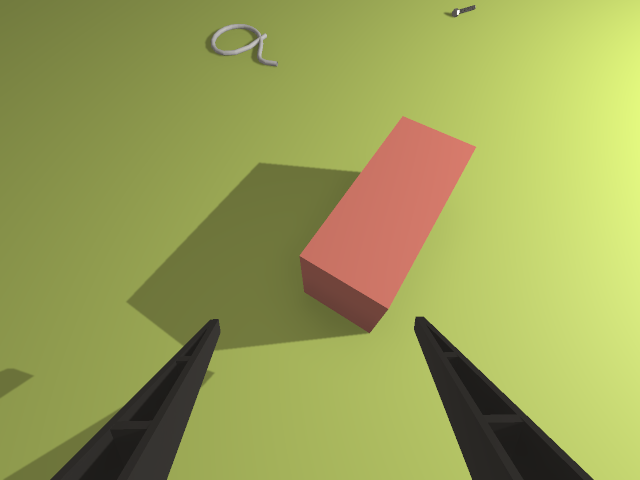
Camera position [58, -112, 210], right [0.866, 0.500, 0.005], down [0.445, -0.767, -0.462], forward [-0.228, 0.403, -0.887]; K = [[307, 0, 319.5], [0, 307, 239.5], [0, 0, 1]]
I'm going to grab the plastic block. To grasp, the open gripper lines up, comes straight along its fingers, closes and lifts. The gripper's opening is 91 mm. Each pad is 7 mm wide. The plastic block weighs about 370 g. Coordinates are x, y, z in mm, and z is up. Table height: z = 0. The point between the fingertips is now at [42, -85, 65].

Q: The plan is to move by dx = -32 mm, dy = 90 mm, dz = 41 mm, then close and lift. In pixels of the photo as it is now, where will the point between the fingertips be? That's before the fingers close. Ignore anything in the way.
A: [353, 112]

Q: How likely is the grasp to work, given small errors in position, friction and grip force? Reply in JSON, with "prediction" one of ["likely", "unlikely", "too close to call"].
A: {"prediction": "unlikely"}

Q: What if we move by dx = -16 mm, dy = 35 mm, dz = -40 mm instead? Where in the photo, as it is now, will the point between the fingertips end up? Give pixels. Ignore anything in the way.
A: [323, 278]

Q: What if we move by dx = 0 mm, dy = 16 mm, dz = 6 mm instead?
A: [334, 291]
